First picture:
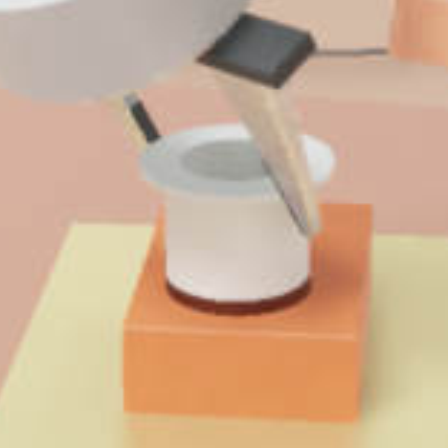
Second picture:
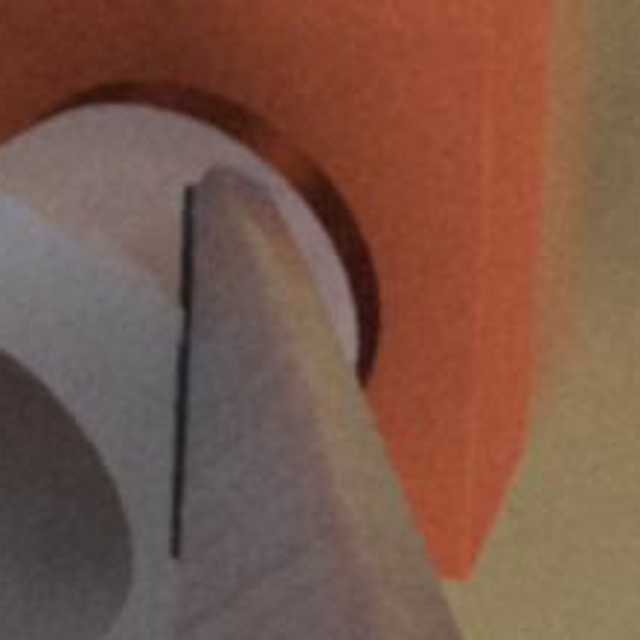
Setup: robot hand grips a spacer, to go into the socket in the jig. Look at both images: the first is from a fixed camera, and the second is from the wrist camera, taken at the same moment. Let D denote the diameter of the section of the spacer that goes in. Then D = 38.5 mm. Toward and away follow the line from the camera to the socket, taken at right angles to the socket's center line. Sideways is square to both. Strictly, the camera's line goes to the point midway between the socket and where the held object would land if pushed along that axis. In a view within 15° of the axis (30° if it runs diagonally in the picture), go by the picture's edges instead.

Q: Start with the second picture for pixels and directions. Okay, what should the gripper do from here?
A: It's lined up and straight, so slide it straight in.
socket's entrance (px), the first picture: (238, 284)
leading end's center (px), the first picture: (237, 270)
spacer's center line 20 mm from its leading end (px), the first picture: (236, 201)
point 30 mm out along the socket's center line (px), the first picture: (237, 181)
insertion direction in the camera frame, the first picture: [0.02, 0.96, 0.27]
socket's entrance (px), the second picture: (173, 285)
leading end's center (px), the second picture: (152, 307)
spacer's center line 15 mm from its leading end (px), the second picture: (66, 384)
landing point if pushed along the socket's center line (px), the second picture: (172, 288)
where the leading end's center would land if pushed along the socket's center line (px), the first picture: (237, 284)
